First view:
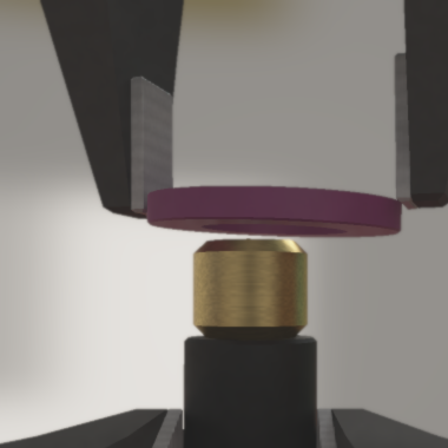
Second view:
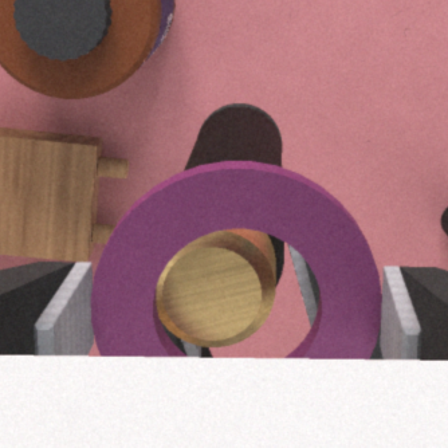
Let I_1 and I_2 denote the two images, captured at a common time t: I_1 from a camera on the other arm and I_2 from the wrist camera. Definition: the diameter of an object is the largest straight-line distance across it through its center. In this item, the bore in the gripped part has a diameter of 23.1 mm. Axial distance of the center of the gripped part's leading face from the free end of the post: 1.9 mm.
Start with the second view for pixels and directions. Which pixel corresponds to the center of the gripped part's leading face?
(237, 296)

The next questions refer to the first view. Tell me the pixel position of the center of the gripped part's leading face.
(274, 229)

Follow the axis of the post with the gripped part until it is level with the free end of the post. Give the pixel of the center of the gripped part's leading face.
(274, 241)

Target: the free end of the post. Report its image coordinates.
(250, 241)

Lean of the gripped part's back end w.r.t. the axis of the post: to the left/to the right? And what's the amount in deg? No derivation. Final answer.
2 degrees right

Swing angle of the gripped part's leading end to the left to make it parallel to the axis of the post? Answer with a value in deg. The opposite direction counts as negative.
-2

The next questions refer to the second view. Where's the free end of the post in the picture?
(212, 294)

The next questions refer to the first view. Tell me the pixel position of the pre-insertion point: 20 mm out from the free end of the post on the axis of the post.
(250, 116)

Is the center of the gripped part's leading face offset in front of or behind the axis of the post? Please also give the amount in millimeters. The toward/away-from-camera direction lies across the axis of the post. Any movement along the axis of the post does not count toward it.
0.7 mm in front

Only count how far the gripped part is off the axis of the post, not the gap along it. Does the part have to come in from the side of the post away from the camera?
No

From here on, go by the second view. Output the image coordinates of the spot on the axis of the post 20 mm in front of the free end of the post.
(200, 356)

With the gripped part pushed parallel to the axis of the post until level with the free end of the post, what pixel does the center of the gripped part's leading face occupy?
(238, 291)

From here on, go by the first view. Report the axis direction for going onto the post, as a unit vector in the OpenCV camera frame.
[0.00, 1.00, -0.02]

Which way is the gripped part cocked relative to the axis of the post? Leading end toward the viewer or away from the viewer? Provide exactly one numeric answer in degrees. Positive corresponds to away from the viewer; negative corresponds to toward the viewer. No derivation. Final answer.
1

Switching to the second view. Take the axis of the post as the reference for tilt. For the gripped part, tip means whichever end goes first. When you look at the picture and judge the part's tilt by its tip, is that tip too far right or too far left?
The tip is too far left.

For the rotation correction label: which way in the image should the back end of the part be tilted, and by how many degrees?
Left, 2°

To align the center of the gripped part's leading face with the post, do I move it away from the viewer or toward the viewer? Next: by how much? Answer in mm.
1.0 mm away
